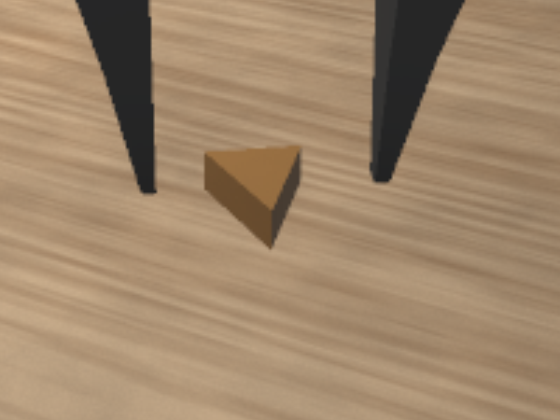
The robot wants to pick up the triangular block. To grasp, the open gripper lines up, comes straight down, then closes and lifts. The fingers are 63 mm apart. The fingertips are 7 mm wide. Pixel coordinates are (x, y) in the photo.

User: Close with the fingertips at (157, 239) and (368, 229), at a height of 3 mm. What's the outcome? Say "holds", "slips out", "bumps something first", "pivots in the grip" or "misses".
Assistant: holds
